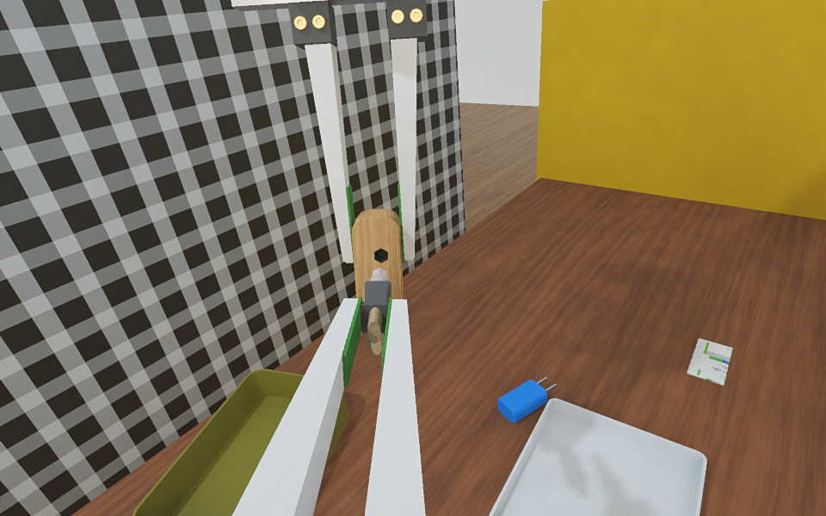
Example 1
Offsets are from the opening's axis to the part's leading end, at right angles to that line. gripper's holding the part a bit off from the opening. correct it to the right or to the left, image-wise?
to the left
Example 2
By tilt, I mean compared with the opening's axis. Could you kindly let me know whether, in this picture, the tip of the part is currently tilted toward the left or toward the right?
The tip is tilted toward the left.
